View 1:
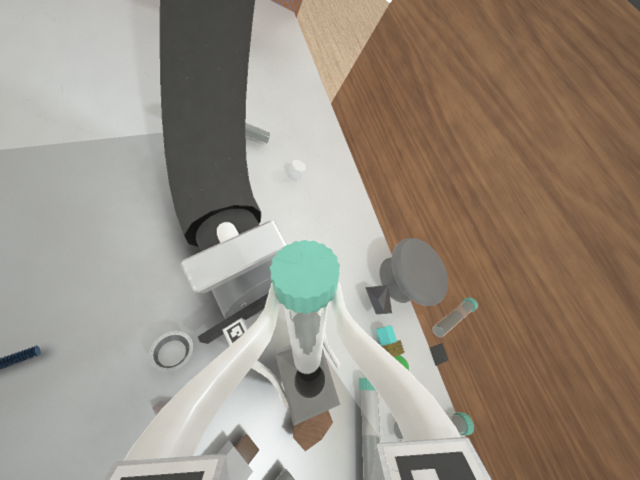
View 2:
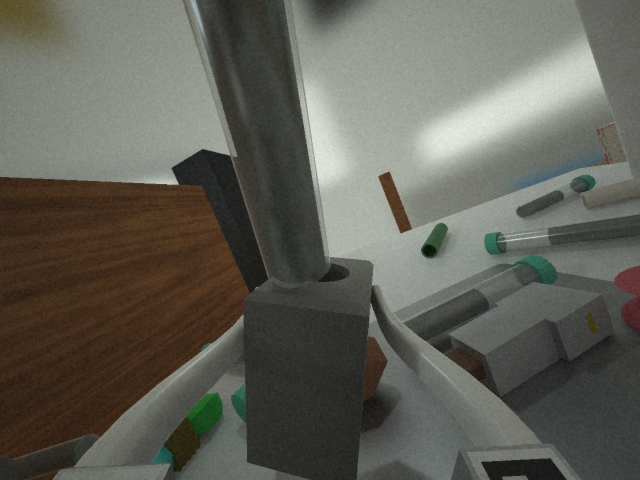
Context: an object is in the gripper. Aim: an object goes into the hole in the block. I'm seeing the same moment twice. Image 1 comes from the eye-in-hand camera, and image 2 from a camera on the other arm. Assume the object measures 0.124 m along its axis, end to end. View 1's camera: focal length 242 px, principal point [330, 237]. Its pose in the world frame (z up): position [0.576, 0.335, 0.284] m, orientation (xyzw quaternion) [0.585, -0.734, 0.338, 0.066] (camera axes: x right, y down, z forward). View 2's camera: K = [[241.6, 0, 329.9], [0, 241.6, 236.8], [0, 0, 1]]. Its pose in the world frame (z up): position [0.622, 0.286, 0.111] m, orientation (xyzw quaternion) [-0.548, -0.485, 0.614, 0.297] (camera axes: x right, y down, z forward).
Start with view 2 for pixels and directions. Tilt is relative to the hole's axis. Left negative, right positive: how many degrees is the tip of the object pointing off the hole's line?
11°

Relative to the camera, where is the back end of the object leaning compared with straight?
Toward the camera

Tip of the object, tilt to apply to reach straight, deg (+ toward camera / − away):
18°

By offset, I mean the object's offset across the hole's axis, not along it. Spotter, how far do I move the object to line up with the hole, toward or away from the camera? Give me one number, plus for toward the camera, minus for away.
-13.3 mm

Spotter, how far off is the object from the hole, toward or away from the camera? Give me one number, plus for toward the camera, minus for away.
+13.3 mm
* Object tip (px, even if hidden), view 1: [307, 359]
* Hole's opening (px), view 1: [309, 380]
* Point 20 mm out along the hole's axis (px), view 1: [310, 386]
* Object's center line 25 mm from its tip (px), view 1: [307, 349]
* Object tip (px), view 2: [299, 269]
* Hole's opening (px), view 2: [319, 270]
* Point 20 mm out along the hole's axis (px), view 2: [321, 217]
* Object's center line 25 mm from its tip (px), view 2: [282, 193]
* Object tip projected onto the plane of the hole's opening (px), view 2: [299, 283]
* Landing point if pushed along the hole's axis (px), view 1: [307, 358]

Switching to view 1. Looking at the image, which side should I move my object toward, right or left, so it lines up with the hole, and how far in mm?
Right, 2.2 mm
